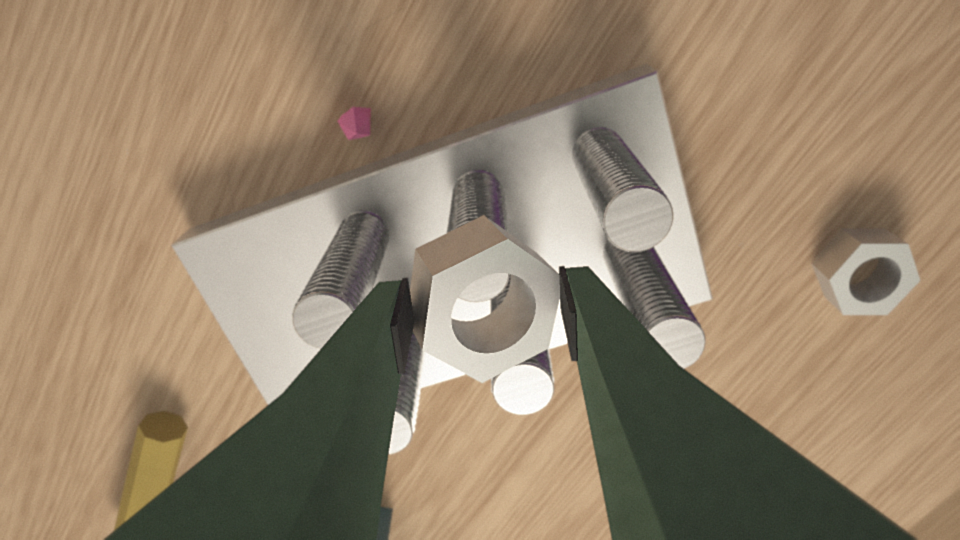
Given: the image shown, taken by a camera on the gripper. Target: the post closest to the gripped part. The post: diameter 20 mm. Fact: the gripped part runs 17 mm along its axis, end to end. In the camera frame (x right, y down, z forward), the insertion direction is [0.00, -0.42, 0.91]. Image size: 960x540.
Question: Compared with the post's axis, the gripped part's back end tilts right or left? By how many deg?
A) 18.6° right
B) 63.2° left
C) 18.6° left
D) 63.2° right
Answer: A
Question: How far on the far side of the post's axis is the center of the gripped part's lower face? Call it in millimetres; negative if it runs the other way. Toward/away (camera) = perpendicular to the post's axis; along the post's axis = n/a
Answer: -6
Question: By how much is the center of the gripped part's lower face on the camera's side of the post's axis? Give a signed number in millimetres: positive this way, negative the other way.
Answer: 6
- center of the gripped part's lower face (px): (472, 284)
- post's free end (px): (476, 273)
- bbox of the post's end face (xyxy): [444, 243, 508, 301]
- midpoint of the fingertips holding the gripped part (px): (485, 294)
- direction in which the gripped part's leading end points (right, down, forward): [-0.32, -0.39, 0.87]
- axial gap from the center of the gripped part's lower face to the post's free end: 19 mm
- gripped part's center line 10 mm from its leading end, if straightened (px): (471, 302)
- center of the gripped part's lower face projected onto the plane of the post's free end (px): (473, 255)
